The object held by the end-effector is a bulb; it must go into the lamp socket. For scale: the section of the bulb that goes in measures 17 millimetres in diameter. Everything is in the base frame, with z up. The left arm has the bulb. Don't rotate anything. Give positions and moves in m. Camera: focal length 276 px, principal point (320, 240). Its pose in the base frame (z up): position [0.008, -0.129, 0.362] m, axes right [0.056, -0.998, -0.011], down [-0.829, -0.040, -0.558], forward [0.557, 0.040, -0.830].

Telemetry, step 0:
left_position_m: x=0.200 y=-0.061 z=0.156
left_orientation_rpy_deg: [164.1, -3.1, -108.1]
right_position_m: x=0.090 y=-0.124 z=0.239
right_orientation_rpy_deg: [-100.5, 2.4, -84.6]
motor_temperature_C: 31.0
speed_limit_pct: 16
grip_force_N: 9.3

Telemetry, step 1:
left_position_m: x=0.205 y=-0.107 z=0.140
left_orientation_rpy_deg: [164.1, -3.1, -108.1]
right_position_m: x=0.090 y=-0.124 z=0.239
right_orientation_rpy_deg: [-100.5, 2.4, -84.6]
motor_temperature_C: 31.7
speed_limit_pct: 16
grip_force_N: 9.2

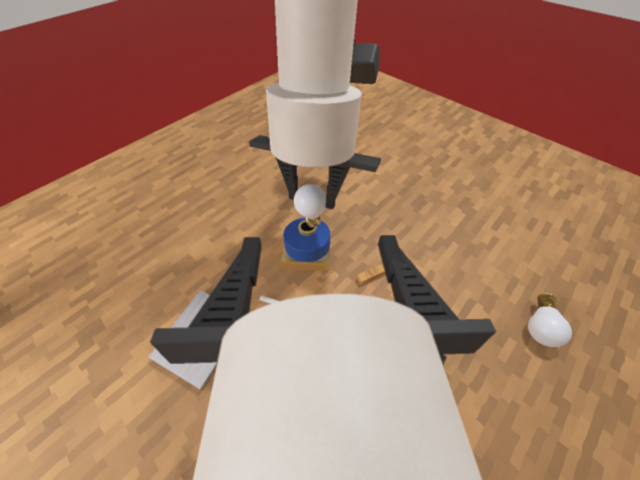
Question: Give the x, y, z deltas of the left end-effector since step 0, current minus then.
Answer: x=0.005 y=-0.046 z=-0.016

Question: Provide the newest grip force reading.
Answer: 9.2 N
